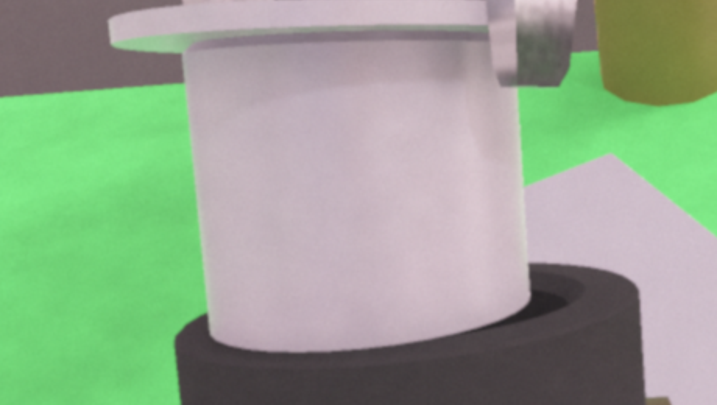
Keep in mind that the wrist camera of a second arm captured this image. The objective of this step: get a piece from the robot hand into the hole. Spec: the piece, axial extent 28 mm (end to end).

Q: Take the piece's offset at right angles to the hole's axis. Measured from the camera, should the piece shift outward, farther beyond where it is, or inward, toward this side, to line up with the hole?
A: Outward
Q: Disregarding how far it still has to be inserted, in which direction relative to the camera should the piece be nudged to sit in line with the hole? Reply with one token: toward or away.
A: away
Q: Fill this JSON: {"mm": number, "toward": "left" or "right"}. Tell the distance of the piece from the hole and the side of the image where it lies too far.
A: {"mm": 4.2, "toward": "left"}
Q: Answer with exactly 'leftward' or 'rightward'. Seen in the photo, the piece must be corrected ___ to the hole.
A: rightward
